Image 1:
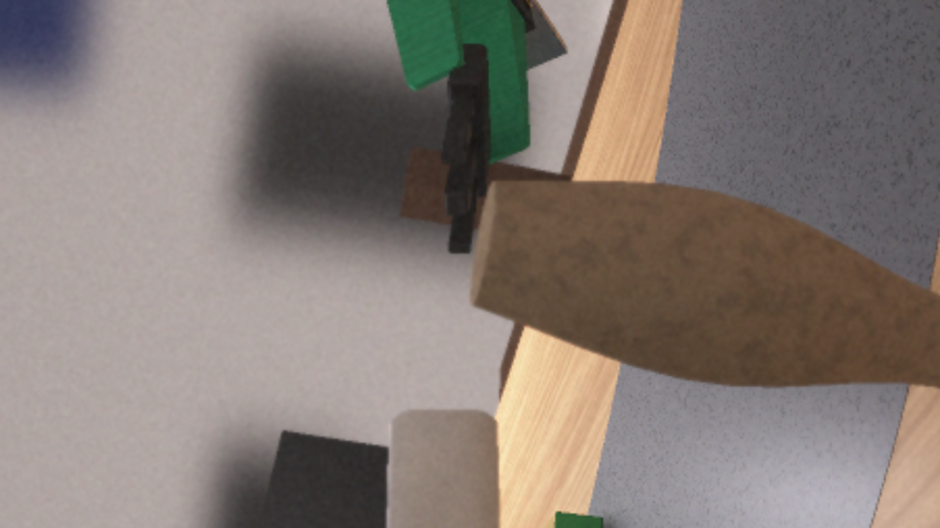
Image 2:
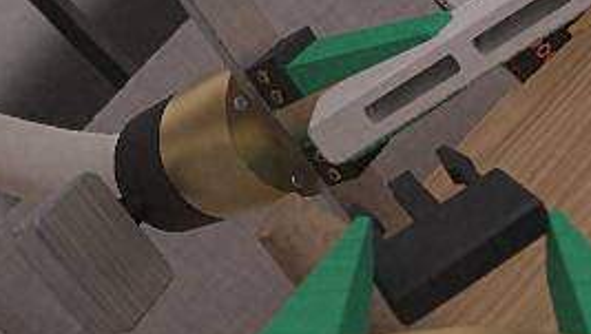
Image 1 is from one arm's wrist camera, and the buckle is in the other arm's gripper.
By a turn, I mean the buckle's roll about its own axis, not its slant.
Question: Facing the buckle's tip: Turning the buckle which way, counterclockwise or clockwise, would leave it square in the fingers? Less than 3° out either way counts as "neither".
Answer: counterclockwise
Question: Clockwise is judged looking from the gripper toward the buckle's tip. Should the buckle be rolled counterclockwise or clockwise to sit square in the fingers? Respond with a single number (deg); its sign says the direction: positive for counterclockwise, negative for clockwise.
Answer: -27
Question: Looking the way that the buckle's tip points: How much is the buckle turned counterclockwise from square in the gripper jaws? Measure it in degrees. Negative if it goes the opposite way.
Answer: 27
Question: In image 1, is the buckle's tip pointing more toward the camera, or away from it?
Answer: toward
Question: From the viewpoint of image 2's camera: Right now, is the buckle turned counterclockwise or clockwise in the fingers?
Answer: counterclockwise
